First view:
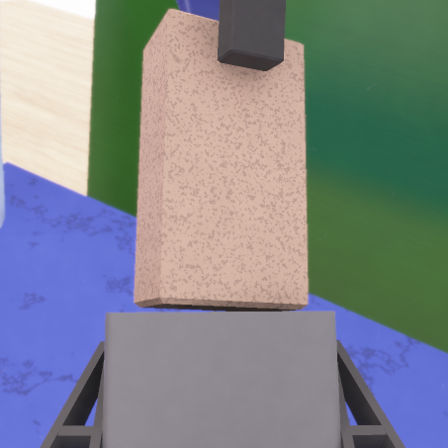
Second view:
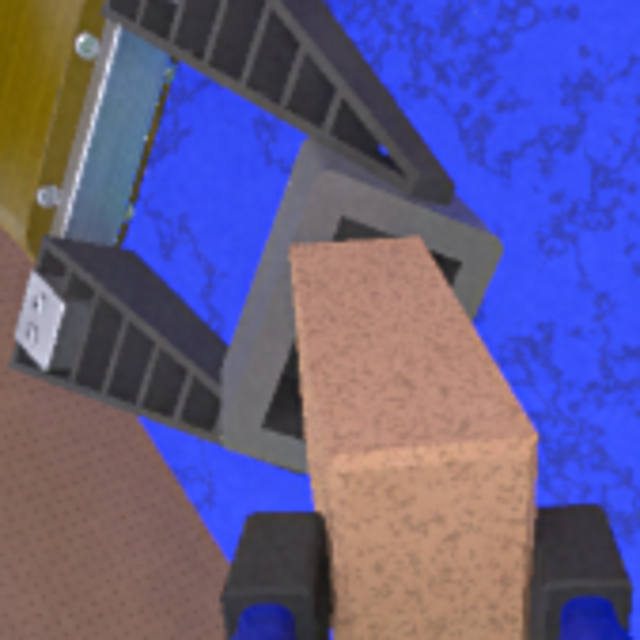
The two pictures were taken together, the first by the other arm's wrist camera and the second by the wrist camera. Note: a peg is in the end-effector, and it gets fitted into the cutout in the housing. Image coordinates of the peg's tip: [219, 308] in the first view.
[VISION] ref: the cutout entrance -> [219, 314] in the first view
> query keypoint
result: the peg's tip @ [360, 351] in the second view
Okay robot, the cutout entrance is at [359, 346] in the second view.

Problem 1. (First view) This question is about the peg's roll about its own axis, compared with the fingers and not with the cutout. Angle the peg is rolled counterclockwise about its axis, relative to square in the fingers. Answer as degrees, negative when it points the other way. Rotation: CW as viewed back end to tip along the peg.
0
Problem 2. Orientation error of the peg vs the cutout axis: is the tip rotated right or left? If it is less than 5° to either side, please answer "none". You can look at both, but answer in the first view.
none
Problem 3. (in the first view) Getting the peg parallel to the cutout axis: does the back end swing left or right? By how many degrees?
1° left
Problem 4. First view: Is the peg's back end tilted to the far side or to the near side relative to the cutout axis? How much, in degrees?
0°
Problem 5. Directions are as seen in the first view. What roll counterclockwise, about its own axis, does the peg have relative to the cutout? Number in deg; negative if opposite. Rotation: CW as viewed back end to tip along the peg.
+24
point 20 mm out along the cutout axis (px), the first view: [218, 232]
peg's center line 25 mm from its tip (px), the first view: [220, 206]
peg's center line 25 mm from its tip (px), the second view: [380, 419]
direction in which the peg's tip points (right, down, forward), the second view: [-0.18, -0.48, 0.86]
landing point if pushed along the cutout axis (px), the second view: [359, 347]
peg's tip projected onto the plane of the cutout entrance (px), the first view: [219, 314]
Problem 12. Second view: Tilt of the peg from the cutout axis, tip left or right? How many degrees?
0°
